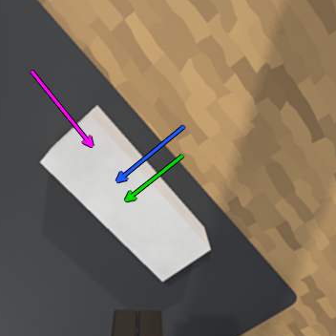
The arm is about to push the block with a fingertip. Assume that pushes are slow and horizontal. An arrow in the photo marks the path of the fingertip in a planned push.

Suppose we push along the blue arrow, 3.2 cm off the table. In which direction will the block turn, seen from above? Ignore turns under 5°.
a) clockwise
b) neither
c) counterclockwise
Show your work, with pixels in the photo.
The push goes from [183, 127] to [117, 180].
In the photo, it goes mostly left.
The center of mass is at [131, 198]. Projected to the push's height, it's at [131, 206].
The push's line passes above the center of mass.
Pushing left, above the center of mass, turns it counterclockwise.
Answer: c
